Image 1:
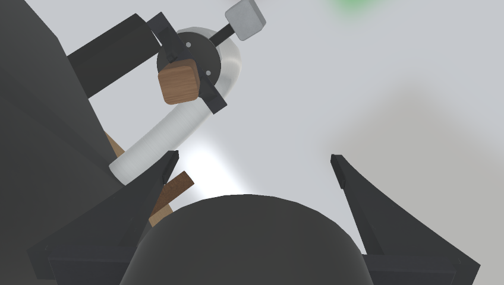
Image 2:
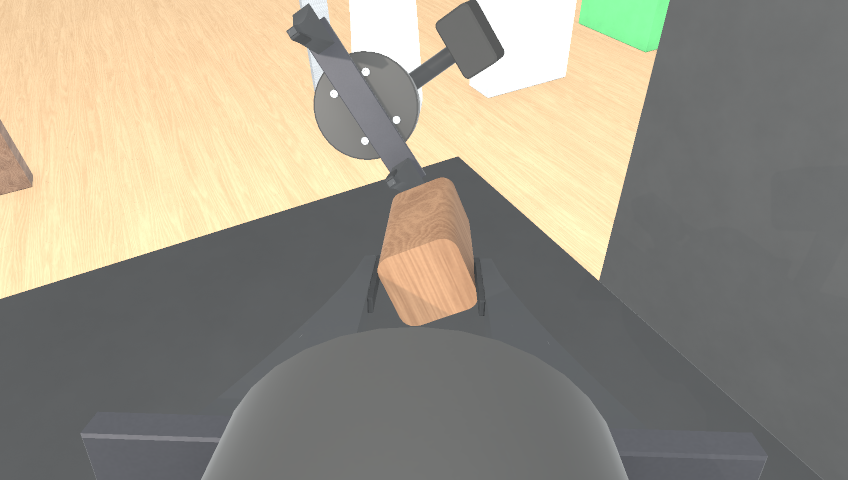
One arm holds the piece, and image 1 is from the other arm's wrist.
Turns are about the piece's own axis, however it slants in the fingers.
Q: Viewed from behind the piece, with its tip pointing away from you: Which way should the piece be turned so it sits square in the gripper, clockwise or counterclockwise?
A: Clockwise

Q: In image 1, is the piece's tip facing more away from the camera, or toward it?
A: Toward

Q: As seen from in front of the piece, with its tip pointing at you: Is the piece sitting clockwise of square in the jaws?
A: Yes
